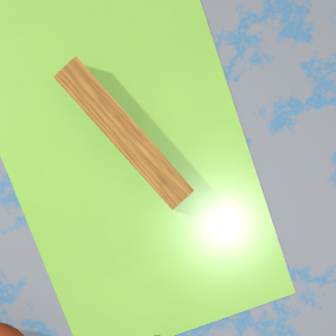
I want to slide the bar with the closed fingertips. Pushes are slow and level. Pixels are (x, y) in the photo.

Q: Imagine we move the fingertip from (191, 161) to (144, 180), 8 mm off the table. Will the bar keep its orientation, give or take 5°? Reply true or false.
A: false
